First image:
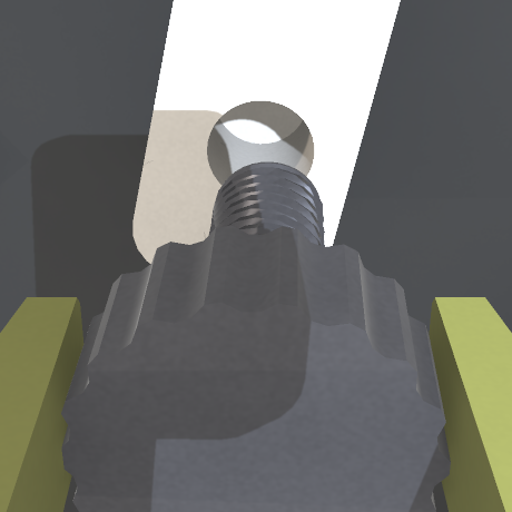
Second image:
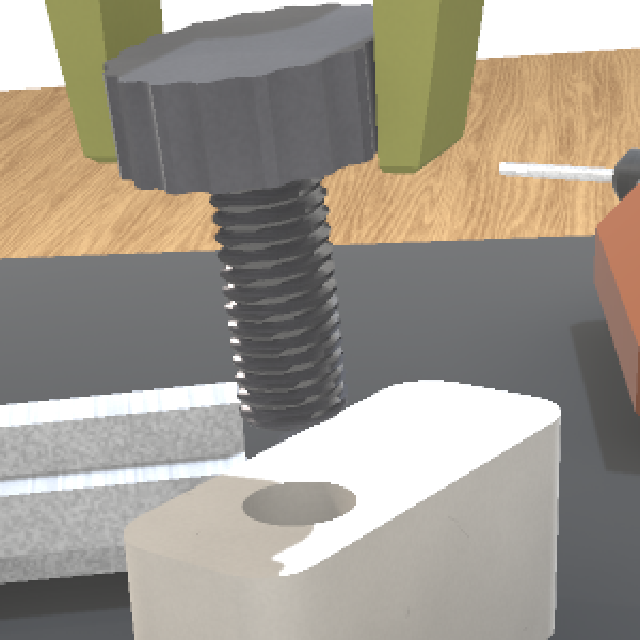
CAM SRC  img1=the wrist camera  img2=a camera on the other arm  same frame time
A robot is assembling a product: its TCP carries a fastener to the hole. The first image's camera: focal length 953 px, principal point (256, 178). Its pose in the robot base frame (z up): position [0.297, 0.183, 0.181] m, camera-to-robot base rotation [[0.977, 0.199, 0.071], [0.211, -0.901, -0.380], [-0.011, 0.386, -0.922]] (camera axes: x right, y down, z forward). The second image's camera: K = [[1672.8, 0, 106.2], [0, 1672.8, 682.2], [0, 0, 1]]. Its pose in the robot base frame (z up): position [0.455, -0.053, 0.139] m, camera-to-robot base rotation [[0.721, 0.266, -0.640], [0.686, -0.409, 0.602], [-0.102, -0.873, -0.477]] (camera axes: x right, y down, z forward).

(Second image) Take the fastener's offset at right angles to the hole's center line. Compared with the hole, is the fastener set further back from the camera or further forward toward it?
Further forward
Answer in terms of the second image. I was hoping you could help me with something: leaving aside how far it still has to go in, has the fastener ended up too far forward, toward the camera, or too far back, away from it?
forward
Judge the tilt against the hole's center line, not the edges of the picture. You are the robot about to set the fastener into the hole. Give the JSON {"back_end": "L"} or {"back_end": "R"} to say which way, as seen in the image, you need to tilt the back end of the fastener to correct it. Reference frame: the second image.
{"back_end": "R"}
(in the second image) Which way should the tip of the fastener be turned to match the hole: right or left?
Left
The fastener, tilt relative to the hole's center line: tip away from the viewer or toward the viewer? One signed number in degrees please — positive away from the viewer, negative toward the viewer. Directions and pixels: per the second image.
4
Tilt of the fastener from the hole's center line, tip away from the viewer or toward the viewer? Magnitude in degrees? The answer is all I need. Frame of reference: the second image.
away, 4°
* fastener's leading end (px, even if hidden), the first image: (268, 207)
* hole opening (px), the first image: (260, 151)
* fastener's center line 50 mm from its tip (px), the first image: (252, 456)
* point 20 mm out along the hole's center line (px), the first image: (259, 203)
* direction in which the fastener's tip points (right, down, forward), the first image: [0.04, -0.46, 0.89]
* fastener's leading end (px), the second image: (294, 409)
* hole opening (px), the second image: (299, 502)
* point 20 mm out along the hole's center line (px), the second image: (293, 374)
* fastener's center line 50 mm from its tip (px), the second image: (250, 50)
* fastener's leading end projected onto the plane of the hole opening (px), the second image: (299, 510)
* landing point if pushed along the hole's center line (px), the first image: (268, 166)
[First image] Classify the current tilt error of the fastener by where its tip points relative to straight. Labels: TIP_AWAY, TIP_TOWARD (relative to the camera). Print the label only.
TIP_TOWARD
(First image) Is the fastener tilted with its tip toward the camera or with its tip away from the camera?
It's tilted 5° with its tip toward the camera.
